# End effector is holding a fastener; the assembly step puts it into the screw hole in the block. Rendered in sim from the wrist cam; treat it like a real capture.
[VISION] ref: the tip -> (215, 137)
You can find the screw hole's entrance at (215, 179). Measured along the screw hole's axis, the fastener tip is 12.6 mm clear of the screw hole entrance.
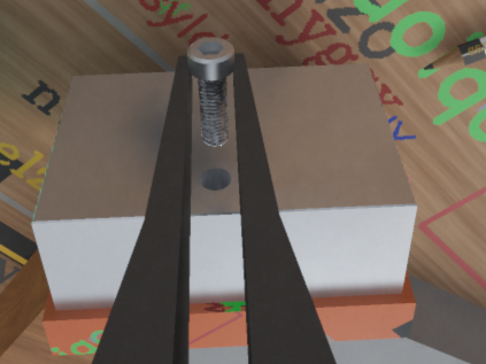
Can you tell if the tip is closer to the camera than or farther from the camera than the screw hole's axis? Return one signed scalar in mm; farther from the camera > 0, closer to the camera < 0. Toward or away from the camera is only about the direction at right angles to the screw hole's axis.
-0.3
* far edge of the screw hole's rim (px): (215, 168)
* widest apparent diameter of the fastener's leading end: 26 px
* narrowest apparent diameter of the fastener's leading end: 17 px
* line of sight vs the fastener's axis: 49°
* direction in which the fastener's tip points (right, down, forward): [0.02, 0.82, 0.57]
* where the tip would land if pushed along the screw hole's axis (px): (217, 179)
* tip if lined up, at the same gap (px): (213, 136)
